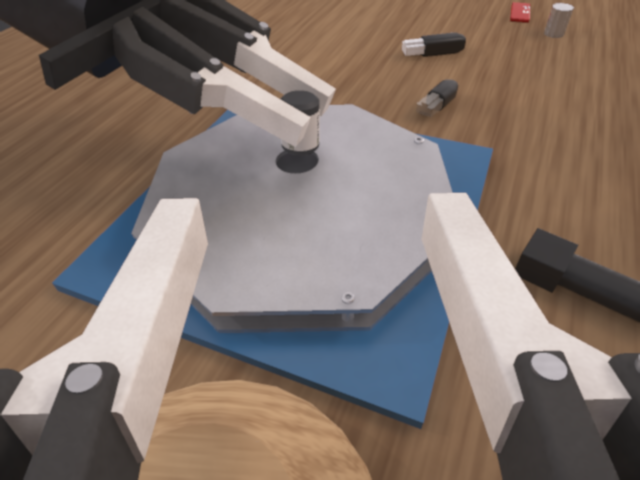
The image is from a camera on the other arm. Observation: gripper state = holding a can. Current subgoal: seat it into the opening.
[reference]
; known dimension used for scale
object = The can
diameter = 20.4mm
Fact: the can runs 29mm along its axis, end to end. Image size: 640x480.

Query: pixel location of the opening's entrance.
(297, 160)
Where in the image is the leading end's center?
(300, 147)
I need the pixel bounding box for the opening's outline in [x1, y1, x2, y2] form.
[275, 147, 318, 173]
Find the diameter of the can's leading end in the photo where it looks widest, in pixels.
30
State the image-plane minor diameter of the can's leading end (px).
16
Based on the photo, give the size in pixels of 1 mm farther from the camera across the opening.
1.1
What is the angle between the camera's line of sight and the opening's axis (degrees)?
53
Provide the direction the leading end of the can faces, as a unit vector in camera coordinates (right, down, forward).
[-0.01, 0.74, 0.67]
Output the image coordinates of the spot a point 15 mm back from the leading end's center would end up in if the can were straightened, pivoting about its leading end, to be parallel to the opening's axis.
(298, 123)
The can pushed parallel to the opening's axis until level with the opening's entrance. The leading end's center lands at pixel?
(300, 151)
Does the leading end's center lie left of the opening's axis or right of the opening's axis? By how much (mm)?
2.3 mm right
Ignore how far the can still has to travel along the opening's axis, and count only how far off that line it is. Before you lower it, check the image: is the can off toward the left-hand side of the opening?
No
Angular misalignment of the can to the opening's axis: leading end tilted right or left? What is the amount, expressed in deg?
3 degrees left
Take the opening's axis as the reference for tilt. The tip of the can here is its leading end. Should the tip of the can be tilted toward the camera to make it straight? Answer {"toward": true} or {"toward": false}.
{"toward": false}
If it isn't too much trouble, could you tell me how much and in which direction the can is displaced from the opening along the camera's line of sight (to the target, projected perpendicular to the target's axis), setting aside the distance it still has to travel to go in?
7.1 mm away from the camera
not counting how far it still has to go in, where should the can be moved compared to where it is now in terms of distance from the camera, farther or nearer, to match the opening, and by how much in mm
nearer, 7.1 mm
